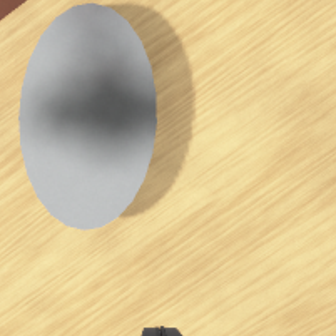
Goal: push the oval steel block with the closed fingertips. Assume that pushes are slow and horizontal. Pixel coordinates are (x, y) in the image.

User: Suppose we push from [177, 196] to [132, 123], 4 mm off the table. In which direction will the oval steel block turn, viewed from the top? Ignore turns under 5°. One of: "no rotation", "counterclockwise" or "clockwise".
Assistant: counterclockwise
